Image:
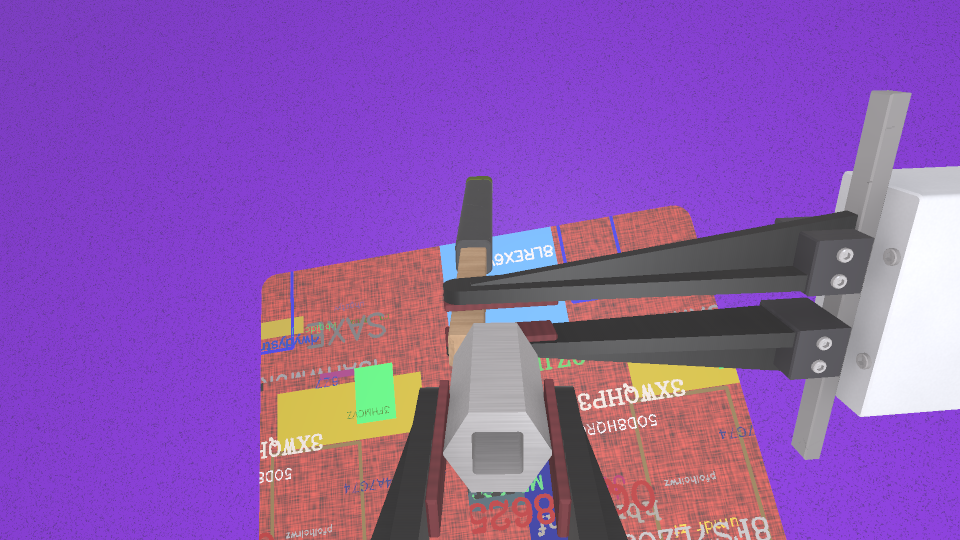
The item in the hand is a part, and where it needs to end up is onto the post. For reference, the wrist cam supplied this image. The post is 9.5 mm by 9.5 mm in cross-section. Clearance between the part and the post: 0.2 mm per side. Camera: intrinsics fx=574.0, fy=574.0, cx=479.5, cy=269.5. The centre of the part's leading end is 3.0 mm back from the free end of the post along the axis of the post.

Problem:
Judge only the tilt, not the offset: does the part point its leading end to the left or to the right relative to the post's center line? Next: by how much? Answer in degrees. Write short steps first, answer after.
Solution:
Leading end at (495, 354)
30 mm back along its center line: (497, 425)
If it were straight, that would be at (496, 429)
The difference has a component of 0.5 px to the right
At about 4.8 px/mm, that's 0.5 / 4.8 = 0.1 mm
Its tail end leans asin(0.1 / 30) = 0° that way
Answer: 0°
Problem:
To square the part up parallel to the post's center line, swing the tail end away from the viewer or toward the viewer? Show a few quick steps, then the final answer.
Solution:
If it were straight, the part would be seen about 31° from end-on
It's seen about 29° from end-on
Its tail end leans 31 - 29 = 2° toward the viewer, so its leading end points away from the viewer
Answer: away
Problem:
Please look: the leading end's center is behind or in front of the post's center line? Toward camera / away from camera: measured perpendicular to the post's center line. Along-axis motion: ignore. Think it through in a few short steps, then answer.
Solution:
Leading end at (495, 354), post at (466, 354)
Gap along the axis ≈ 3.0 mm
Pushed straight on, it lands at (495, 348)
Its miss has a component of 6.1 px toward the viewer
Scale that way ≈ 3.32 px/mm
Offset = 6.1 / 3.32 = 1.8 mm
Answer: in front
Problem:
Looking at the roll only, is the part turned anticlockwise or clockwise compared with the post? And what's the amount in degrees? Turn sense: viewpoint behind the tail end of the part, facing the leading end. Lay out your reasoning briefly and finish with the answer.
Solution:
Across its leading end, its midline runs from (456, 355) to (534, 354)
Matched to the post, that would run from (456, 355) to (534, 354)
So it's rolled about 0°
Answer: 0°
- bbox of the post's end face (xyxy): [450, 340, 481, 366]
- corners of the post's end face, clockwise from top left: (450, 341), (480, 340), (481, 366), (451, 366)
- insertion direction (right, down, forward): [0.02, -0.38, 0.92]
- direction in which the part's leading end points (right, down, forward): [0.01, -0.35, 0.94]
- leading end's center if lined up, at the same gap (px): (465, 360)
